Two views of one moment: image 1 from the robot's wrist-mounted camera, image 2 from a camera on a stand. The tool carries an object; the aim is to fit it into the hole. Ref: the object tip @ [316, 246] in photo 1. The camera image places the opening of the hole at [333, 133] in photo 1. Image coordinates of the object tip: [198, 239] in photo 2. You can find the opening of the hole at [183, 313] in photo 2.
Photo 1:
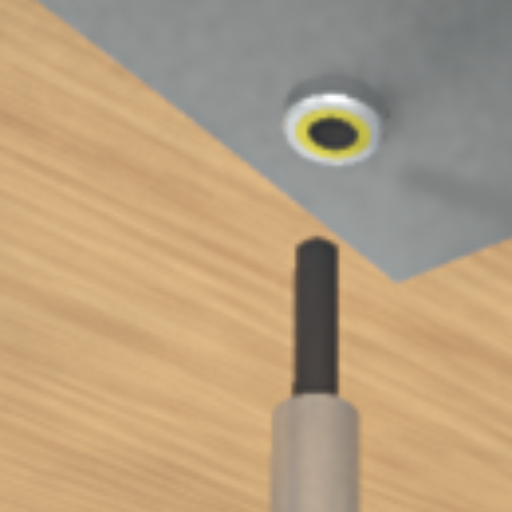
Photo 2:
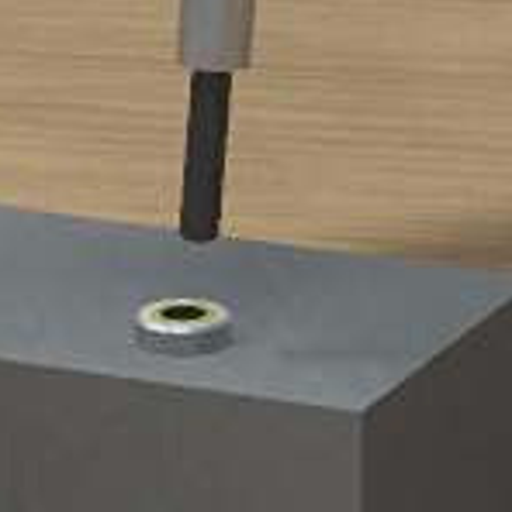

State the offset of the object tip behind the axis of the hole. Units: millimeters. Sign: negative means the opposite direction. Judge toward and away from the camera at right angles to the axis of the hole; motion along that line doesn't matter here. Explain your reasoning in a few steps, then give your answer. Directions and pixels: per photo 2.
Photo 2: tip at [198, 239], hole at [183, 313]
Photo 1: tip at [316, 246], hole at [333, 133]
Let g be the gap along the axis, d the offset away from photo 2's camera, and s the offset to the right in photo 2
s ≈ 1.5 mm
In photo 2 it looks 7.3 mm out along the axis: 0.95 g + 0.32 d = 7.3
In photo 1 it looks 10.3 mm out along the axis: 0.75 g - 0.63 d + 0.22 s = 10.3
Solving: g = 9.3 mm, d = -4.8 mm
Answer: -4.8
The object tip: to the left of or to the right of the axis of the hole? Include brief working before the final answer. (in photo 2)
Tip at [198, 239], hole at [183, 313]
Gap along the axis ≈ 9.3 mm
Pushed straight in, it lands at [198, 329]
Its miss has a component of 15.7 px to the right
Scale that way ≈ 10.15 px/mm
Offset = 15.7 / 10.15 = 1.5 mm
Answer: Right
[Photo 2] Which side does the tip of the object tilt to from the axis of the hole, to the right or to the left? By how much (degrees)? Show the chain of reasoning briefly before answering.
Tip at [198, 239]
20 mm back along its center line: [214, 42]
If it were straight, that would be at [197, 44]
The difference has a component of 16.9 px to the right
At about 10.29 px/mm, that's 16.9 / 10.29 = 1.6 mm
Its back end leans asin(1.6 / 20) = 5° that way, so its tip points to the left
Answer: Left, 5 degrees
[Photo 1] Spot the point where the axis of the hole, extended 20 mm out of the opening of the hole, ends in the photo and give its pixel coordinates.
[310, 311]
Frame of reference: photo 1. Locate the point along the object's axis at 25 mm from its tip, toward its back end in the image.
[315, 490]
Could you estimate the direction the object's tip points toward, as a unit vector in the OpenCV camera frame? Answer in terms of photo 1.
[-0.02, -0.90, 0.43]
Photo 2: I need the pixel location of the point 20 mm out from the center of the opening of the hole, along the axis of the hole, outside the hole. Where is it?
[182, 121]
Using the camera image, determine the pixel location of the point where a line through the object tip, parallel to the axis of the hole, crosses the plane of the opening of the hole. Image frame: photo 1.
[326, 168]
